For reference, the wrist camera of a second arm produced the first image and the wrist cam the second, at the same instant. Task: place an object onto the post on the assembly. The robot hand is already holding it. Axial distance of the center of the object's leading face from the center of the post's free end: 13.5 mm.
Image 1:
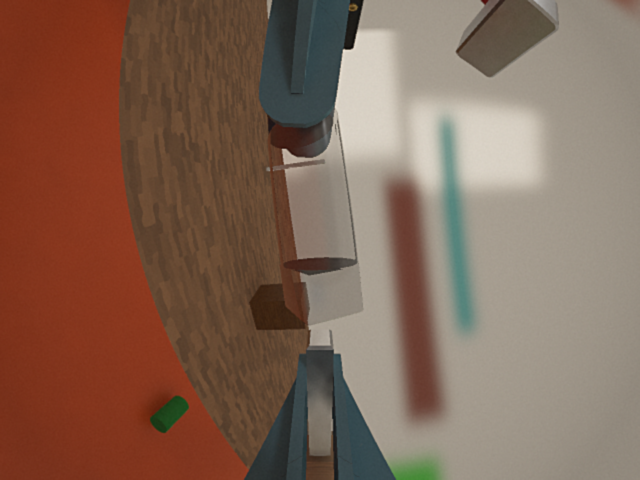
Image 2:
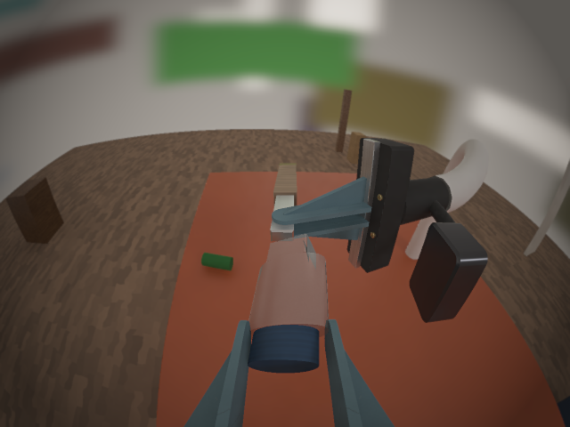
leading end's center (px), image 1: (321, 309)
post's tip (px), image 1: (319, 336)
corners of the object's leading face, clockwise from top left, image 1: (284, 306), (330, 296), (365, 311), (307, 326)
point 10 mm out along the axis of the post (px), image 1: (319, 311)
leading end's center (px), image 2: (293, 248)
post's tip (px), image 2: (282, 236)
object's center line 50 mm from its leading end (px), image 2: (286, 322)
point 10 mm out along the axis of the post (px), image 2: (281, 245)
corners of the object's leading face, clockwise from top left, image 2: (269, 243), (306, 232), (316, 253), (281, 262)
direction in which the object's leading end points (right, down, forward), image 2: [0.09, -0.56, 0.82]
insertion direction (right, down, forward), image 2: [0.04, -0.46, 0.89]
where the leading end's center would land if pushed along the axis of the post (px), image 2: (293, 236)
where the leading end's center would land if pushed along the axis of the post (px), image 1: (321, 346)

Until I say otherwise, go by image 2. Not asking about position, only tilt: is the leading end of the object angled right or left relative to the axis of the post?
right

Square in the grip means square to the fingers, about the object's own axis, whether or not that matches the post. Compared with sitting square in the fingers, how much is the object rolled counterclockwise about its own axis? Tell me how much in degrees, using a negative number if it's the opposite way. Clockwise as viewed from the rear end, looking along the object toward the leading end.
23

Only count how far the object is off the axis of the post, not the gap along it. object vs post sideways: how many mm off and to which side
7.4 mm, right

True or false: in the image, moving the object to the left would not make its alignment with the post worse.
True

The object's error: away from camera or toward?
Toward the camera.

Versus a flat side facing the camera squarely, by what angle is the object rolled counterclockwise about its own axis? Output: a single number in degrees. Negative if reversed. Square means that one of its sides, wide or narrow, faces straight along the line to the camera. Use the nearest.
26

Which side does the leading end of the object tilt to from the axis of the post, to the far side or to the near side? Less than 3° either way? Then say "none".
near side

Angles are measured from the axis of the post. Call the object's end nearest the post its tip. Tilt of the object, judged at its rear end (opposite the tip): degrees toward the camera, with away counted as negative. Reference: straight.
-7°

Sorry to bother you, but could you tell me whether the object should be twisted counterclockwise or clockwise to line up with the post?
Clockwise

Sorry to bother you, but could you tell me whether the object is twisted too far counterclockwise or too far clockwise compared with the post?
Counterclockwise

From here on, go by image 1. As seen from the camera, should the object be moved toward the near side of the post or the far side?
far

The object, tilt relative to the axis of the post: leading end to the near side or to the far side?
near side
